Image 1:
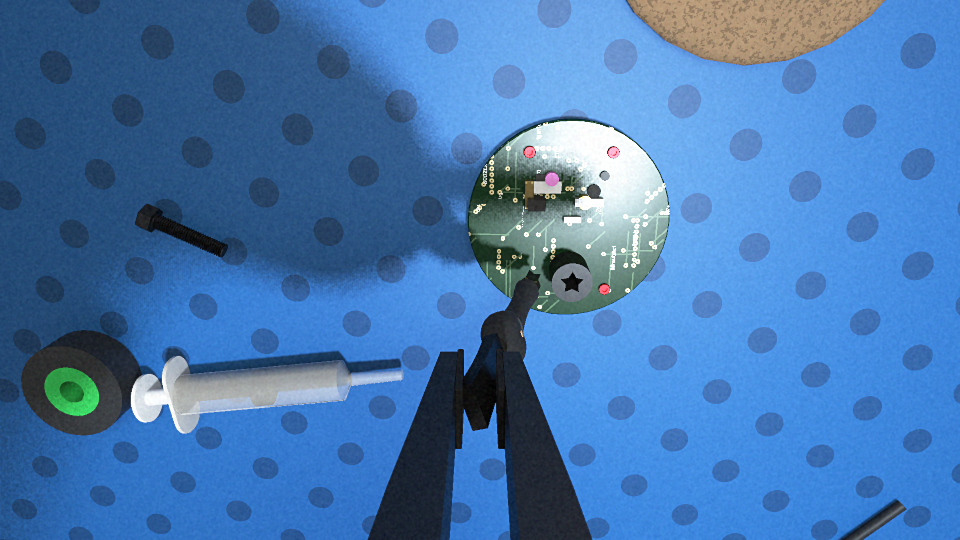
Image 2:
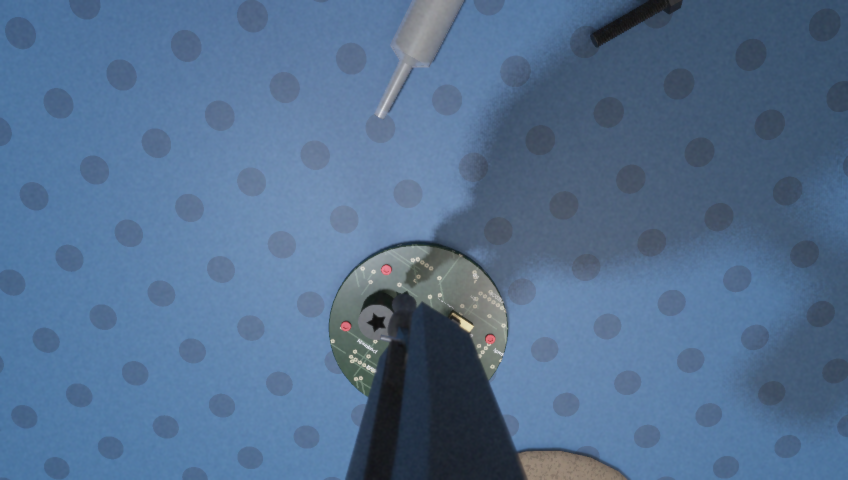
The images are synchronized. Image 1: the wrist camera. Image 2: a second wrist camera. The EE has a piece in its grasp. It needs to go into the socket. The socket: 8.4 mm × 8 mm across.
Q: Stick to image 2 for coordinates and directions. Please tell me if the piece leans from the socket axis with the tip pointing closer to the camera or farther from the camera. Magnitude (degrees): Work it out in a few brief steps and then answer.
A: Tip at [401, 298]
30 mm back along its center line: [407, 313]
If it were straight, that would be at [397, 327]
The difference has a component of 14.7 px closer to the camera
At about 2.74 px/mm, that's 14.7 / 2.74 = 5.4 mm
Its back end leans asin(5.4 / 30) = 10° that way, so its tip points farther from the camera
So: Farther, 10°
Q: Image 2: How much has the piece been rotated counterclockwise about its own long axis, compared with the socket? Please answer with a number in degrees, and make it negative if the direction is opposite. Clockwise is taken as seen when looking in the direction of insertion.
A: 20
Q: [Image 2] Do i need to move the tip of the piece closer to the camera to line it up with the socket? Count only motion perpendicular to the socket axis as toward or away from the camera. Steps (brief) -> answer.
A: Image 2: tip at [401, 298], socket at [377, 322]
Image 1: tip at [533, 277], socket at [572, 282]
Let g be the gap along the axis, d the offset away from image 2's camera, and s the offset to the right in image 2
s ≈ 7.8 mm
In image 2 it looks -11.4 mm out along the axis: 0.38 g + 0.92 d - 0.04 s = -11.4
In image 1 it looks -13.0 mm across the axis (right is positive): 0.99 d - 0.11 s = -13.0
Solving: g = 0.5 mm, d = -12.3 mm
So: No
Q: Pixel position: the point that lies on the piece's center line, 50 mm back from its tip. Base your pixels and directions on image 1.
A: [506, 333]
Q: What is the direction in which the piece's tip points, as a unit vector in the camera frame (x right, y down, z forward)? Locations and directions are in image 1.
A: [0.23, -0.31, 0.92]
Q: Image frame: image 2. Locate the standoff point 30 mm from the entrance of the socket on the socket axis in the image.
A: [369, 355]
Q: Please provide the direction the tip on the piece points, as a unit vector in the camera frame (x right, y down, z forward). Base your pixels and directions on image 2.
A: [-0.11, -0.08, 0.99]
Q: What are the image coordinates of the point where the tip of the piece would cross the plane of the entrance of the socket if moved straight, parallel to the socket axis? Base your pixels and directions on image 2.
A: [401, 297]
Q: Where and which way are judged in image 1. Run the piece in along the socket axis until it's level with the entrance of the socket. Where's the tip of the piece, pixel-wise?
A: [533, 277]
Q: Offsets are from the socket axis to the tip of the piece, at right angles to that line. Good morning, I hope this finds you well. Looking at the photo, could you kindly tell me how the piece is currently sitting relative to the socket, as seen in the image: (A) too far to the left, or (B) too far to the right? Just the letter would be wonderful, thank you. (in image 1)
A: A
